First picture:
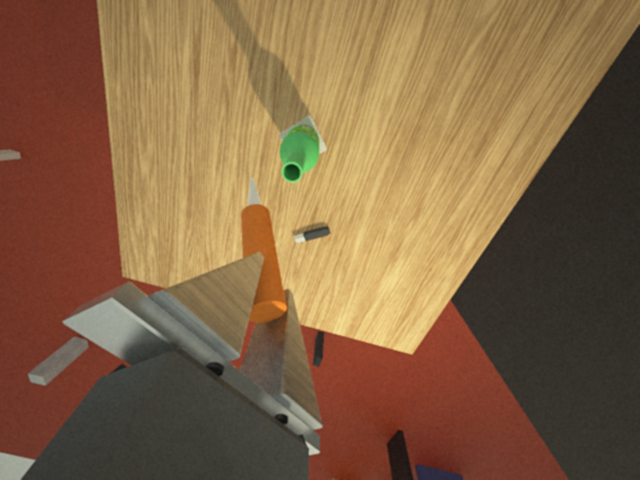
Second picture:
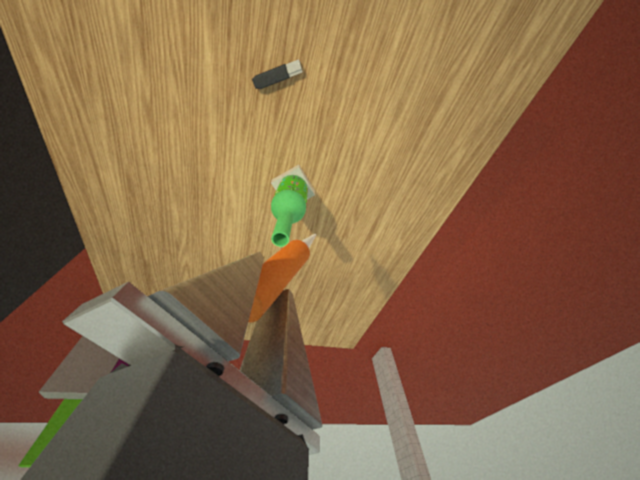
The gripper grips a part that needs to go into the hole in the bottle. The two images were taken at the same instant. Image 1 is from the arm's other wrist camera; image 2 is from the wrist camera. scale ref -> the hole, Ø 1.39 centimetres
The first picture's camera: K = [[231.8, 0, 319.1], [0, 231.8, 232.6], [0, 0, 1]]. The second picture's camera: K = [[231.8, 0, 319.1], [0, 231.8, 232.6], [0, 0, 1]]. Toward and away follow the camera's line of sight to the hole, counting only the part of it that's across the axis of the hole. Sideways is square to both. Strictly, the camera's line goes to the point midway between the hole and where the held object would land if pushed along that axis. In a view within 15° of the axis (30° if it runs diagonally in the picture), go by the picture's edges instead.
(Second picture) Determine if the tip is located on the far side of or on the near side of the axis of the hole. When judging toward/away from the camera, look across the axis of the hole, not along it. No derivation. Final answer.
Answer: near side
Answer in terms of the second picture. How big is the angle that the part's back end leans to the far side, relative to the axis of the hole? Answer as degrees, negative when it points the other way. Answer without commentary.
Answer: -12
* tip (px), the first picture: (251, 178)
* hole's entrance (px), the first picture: (291, 172)
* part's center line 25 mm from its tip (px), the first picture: (253, 197)
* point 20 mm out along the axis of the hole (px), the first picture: (288, 180)
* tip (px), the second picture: (315, 234)
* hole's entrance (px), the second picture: (280, 239)
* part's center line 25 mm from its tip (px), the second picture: (306, 243)
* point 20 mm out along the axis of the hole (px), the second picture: (276, 251)
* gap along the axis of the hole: 0.6 mm
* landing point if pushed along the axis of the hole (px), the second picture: (315, 234)
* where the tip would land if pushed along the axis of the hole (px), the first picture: (252, 178)
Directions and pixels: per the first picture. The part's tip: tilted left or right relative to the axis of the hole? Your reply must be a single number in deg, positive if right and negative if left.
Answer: -21
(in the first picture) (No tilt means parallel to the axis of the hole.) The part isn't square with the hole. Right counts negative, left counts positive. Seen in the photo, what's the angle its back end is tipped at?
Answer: -21°
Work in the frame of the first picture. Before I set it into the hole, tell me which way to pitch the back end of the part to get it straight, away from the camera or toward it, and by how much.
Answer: Toward the camera by 3°
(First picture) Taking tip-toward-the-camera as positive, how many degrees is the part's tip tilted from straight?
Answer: 3 degrees
